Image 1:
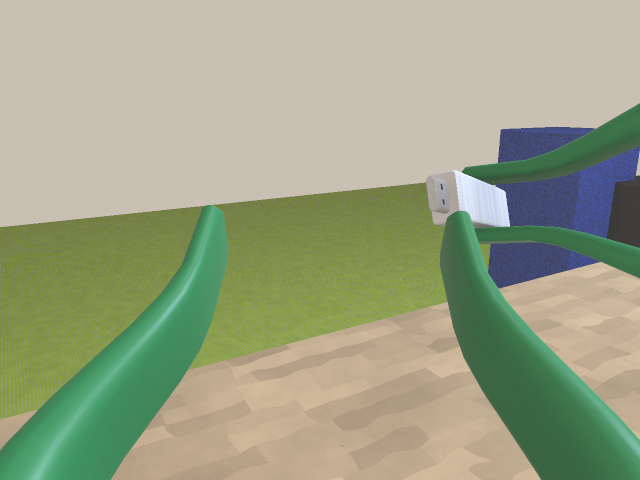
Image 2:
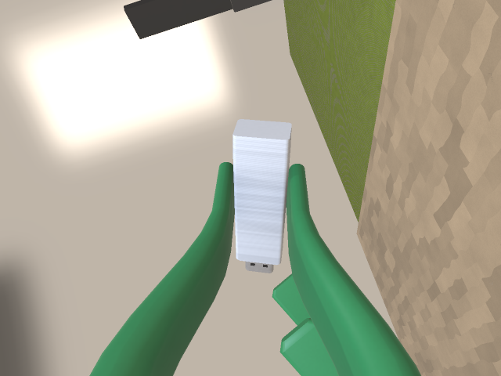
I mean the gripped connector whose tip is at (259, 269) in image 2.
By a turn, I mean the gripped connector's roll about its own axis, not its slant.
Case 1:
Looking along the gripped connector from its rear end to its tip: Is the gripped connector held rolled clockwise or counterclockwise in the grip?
Clockwise

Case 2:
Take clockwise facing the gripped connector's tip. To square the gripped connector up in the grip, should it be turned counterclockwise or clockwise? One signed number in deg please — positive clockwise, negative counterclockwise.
6

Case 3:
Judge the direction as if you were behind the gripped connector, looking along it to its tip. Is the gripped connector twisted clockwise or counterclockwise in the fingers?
Clockwise

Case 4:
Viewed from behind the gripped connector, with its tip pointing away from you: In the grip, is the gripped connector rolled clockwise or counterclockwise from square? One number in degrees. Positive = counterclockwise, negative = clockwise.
-6
